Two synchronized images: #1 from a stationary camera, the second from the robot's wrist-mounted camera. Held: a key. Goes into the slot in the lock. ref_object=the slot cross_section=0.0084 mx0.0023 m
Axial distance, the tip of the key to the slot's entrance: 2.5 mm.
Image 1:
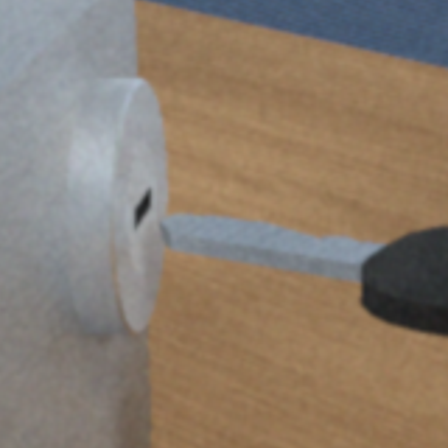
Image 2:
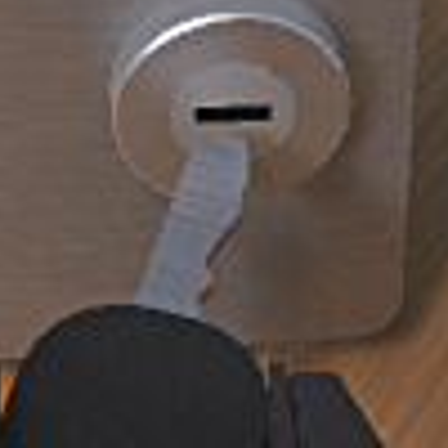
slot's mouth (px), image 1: [142, 208]
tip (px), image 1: [166, 226]
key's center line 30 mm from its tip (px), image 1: [432, 269]
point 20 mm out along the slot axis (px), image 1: [336, 212]
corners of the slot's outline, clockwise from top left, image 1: [150, 185], [151, 206], [134, 231], [133, 210]
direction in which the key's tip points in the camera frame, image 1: [-0.80, -0.19, 0.56]
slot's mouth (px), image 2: [232, 114]
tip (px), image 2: [234, 144]
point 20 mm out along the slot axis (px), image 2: [256, 258]
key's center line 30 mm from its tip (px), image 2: [155, 368]
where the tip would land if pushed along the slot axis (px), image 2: [231, 127]
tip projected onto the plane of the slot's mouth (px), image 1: [143, 225]
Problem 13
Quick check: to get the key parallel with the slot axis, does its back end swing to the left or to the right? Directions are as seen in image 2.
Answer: right
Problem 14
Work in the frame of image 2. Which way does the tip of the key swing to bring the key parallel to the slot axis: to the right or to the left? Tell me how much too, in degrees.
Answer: left, 20.9°
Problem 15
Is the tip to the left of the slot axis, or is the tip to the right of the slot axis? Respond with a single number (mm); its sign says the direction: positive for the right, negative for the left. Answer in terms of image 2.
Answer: -0.3
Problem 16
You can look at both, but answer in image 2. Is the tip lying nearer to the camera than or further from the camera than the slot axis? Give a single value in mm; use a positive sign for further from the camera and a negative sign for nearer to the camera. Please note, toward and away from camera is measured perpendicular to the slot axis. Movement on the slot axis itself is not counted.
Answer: 1.9
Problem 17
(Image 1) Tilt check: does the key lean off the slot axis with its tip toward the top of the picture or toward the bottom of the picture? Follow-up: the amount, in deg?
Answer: up, 6.7°
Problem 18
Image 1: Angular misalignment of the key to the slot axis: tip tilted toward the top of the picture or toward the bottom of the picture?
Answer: up
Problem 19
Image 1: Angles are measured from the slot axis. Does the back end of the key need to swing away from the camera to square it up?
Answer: Yes
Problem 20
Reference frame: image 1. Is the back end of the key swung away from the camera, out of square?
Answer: No
